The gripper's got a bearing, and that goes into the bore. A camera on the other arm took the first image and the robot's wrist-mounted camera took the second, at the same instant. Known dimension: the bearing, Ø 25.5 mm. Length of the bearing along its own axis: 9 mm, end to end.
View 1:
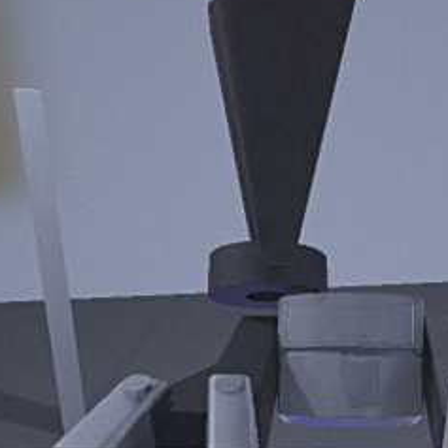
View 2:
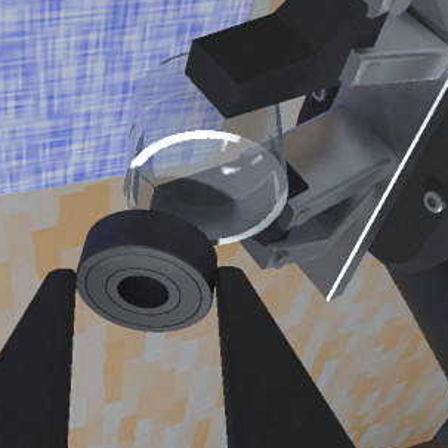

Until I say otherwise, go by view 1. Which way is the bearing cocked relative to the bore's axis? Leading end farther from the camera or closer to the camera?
Closer

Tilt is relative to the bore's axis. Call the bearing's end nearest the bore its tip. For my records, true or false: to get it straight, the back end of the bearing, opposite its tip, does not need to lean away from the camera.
True

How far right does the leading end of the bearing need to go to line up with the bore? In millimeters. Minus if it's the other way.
+17.1

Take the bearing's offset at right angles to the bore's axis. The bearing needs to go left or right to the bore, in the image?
Right

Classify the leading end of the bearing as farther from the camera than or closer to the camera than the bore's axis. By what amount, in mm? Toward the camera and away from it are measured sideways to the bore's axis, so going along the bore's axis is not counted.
Farther, 7.9 mm

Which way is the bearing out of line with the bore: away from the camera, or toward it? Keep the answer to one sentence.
It is out of line away from the camera.

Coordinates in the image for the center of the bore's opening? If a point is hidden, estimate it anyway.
(350, 301)

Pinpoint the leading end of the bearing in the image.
(268, 296)

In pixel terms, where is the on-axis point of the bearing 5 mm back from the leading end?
(268, 274)

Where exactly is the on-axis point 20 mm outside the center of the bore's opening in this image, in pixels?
(350, 204)

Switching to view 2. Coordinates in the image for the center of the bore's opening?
(205, 192)

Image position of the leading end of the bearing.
(150, 255)

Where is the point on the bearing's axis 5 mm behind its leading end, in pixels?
(146, 276)

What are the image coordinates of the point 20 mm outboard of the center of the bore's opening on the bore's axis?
(205, 282)

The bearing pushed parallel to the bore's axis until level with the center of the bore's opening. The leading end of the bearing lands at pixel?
(151, 249)

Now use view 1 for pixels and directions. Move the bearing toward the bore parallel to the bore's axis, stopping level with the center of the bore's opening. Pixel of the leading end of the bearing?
(267, 304)
